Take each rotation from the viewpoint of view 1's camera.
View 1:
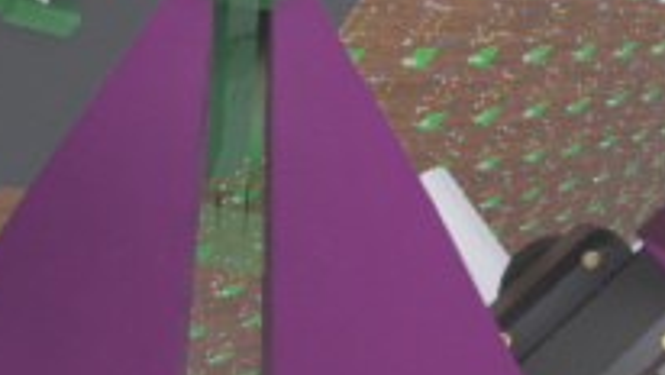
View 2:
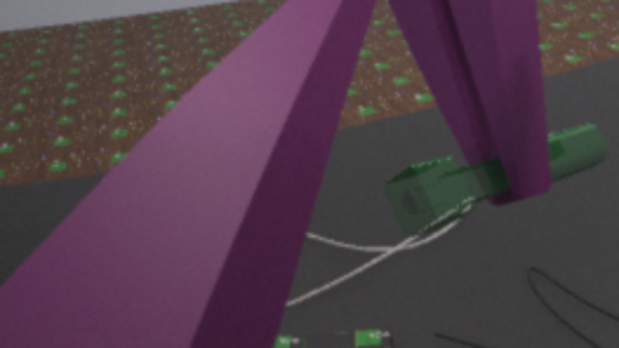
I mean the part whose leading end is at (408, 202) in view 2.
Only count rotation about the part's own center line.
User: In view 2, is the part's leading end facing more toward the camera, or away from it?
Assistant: toward
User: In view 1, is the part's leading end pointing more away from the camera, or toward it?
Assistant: away
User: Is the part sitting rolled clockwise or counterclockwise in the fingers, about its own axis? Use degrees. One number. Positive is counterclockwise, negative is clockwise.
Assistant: -11
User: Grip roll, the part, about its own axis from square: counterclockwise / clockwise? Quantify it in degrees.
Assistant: 11 degrees clockwise
